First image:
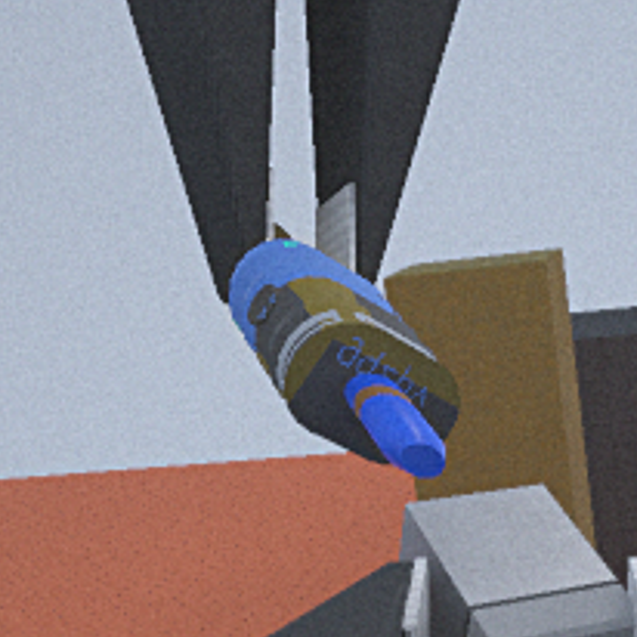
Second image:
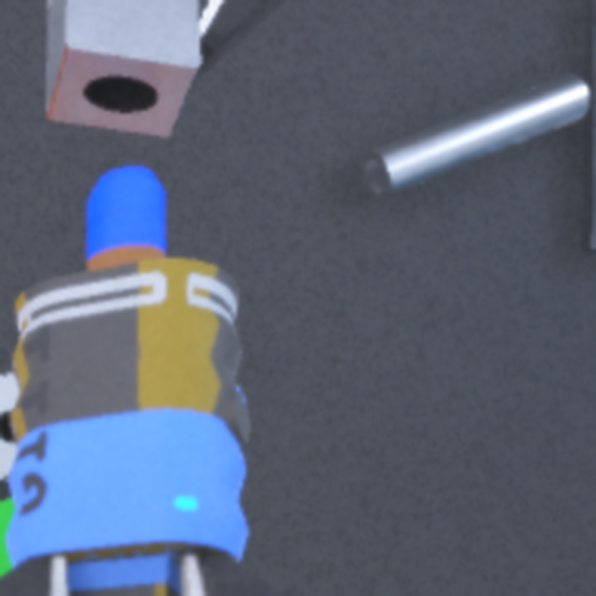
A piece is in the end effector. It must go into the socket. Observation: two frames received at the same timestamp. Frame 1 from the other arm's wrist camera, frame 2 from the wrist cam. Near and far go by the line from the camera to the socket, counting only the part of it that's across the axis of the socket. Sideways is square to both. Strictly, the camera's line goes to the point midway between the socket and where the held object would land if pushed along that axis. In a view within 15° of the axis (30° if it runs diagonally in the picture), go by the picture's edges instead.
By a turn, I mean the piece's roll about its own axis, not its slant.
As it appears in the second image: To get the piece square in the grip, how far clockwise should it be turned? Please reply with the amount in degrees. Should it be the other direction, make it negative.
+20
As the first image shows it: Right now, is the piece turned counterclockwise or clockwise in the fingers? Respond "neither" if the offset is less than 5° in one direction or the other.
clockwise
